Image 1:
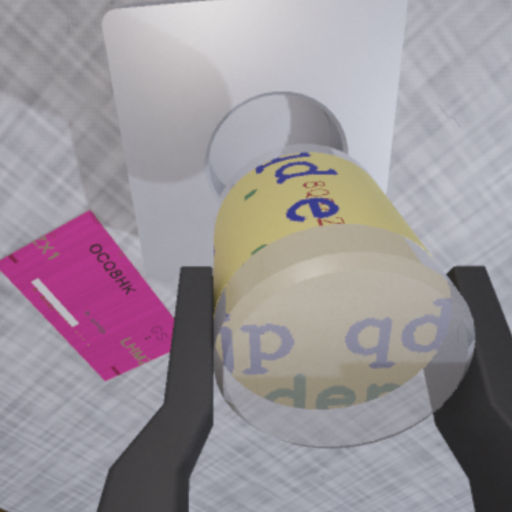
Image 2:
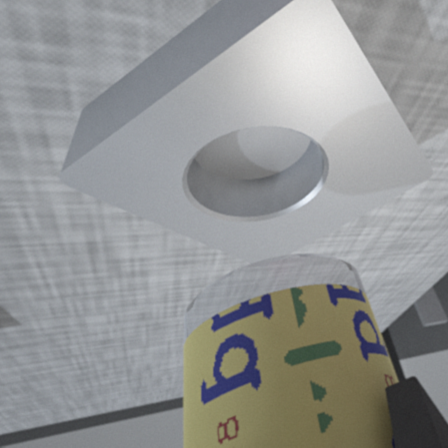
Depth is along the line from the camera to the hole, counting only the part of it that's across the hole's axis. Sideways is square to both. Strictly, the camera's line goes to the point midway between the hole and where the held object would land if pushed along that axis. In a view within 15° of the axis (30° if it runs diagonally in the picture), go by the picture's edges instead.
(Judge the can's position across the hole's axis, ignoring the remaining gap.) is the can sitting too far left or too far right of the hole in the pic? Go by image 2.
too far left
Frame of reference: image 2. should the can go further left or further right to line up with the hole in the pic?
further right
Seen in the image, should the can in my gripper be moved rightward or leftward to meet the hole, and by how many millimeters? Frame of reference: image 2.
Rightward, 1 mm
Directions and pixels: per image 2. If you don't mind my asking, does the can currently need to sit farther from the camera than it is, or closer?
farther
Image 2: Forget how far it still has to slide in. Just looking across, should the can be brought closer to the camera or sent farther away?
farther away
